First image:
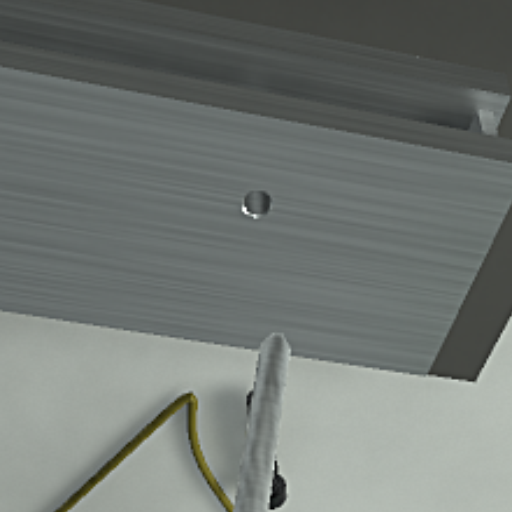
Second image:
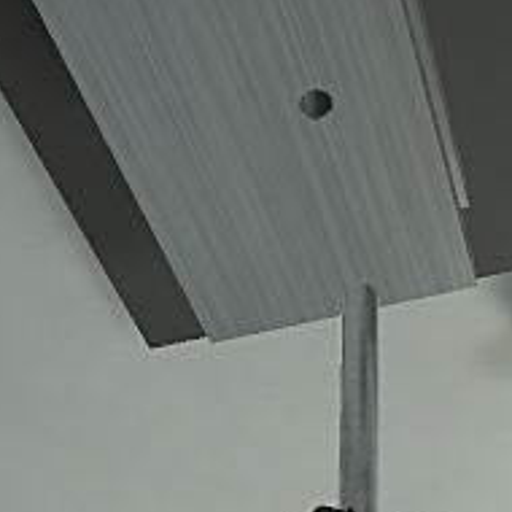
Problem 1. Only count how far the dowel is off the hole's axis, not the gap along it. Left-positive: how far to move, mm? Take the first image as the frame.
2.3 mm
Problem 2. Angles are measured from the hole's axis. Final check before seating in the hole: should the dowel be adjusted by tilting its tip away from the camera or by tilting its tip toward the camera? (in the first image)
It should be adjusted by tilting its tip 2.6° toward the camera.
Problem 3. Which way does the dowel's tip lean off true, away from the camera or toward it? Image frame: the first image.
Away
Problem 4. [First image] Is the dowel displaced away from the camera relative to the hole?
No
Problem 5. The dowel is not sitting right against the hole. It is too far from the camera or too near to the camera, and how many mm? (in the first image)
Too near to the camera, by 5.7 mm.
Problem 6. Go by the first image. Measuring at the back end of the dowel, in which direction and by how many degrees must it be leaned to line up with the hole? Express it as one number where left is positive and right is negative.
-7.4°
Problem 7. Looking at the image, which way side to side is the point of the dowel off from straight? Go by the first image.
Right
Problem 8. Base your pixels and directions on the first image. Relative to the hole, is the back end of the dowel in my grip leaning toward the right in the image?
No
